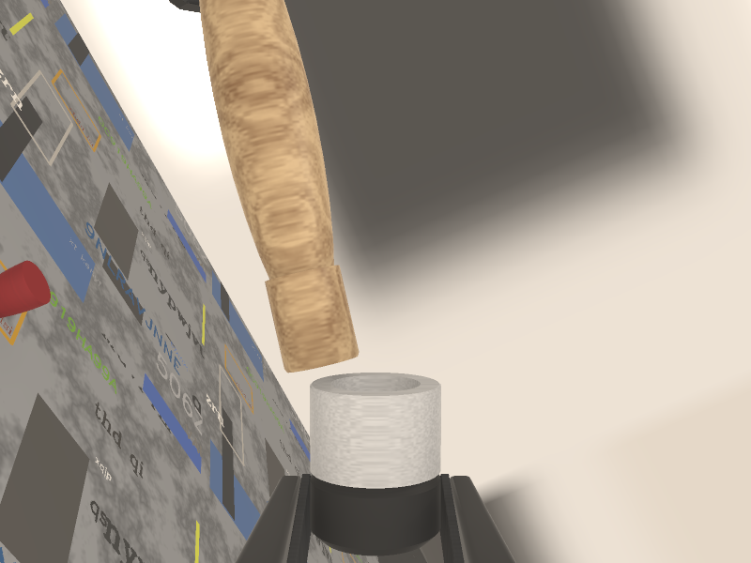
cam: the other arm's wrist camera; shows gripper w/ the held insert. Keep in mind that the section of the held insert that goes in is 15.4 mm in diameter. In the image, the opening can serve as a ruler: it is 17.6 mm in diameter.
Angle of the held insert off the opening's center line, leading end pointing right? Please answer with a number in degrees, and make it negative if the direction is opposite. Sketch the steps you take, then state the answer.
Leading end at (322, 364)
50 mm back along its center line: (268, 122)
If it were straight, that would be at (321, 113)
The difference has a component of 54.7 px left
At about 5.01 px/mm, that's 54.7 / 5.01 = 10.9 mm
Its back end leans asin(10.9 / 50) = 13° that way, so its leading end points right
=> +13
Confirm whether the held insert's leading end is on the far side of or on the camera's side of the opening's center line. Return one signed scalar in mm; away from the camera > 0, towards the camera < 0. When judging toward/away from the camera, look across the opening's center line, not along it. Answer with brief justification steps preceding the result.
Leading end at (322, 364), opening at (375, 383)
Gap along the axis ≈ 2.9 mm
Pushed straight in, it lands at (322, 378)
Its miss has a component of 5.4 px away from the camera
Scale that way ≈ 0.92 px/mm
Offset = 5.4 / 0.92 = 5.9 mm
=> +5.9
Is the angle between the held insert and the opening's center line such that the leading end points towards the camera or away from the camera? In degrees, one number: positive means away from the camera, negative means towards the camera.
-5
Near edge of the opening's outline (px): (377, 392)
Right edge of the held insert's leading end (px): (357, 355)
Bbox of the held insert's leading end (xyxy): [287, 355, 357, 372]
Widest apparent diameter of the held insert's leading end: 73 px
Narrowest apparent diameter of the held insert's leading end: 5 px
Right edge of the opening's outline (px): (420, 383)
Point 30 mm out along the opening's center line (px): (375, 228)
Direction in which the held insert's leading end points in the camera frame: [0.22, 0.98, -0.02]
